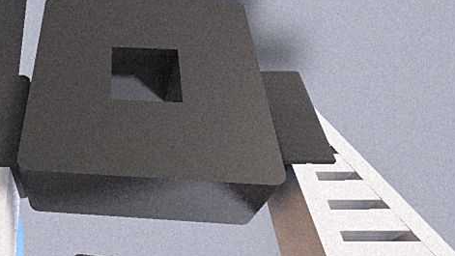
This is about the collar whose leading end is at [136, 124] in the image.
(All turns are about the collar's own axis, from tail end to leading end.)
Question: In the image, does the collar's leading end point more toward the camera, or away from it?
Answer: Away
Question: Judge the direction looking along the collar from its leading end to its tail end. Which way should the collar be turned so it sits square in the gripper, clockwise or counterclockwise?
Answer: Clockwise
